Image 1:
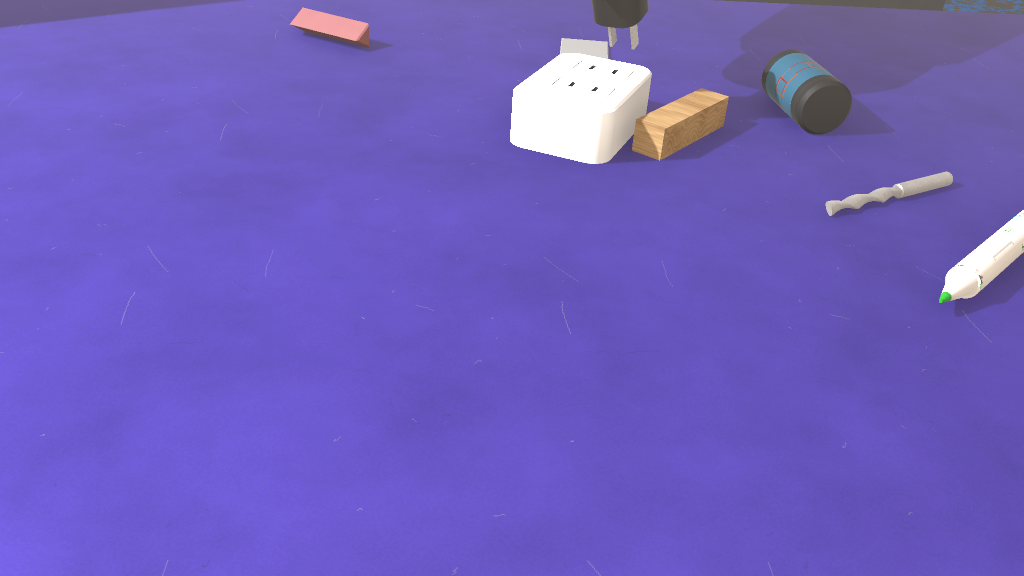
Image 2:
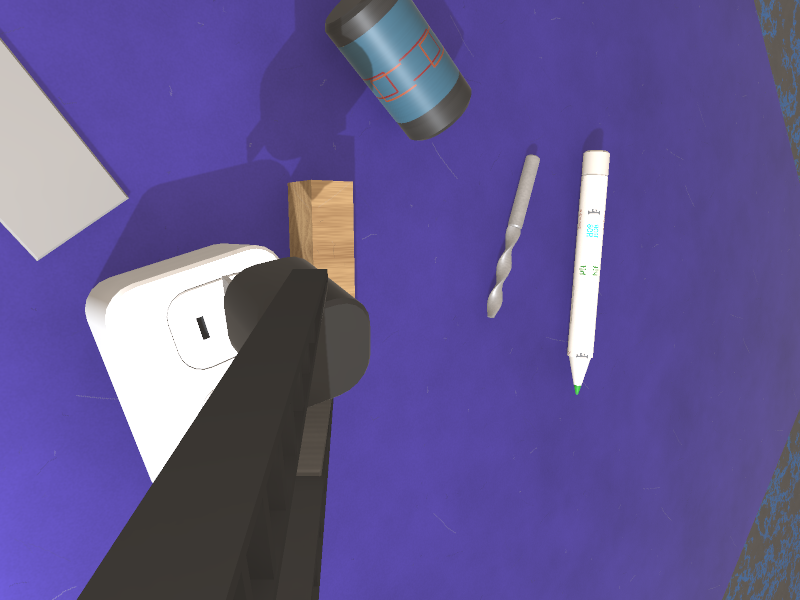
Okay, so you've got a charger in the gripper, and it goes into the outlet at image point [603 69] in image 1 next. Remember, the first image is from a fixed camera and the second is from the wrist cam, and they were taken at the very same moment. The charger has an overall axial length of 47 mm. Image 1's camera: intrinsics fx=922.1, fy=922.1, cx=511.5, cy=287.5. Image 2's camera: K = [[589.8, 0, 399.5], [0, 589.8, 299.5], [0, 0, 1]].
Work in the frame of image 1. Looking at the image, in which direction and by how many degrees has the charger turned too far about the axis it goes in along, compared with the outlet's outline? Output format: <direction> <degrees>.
clockwise 4
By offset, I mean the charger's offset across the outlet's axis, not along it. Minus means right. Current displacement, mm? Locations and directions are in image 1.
-9.5 mm
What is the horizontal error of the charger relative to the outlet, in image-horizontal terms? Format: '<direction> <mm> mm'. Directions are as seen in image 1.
right 9.5 mm
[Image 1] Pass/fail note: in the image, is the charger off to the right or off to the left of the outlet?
Off to the right
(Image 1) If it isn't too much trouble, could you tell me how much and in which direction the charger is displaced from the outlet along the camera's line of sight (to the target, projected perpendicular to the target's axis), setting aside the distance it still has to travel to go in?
9.1 mm away from the camera
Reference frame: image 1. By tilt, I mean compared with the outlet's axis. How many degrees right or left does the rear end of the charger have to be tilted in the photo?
11° right.
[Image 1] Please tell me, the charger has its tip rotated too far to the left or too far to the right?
Too far to the right.
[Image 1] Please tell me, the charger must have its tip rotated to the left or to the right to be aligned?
To the left.
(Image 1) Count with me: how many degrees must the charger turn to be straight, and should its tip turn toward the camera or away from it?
15 degrees, toward the camera.
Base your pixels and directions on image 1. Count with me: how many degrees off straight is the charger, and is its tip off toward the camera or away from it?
15 degrees, away from the camera.
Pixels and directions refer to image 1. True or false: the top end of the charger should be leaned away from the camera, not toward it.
True
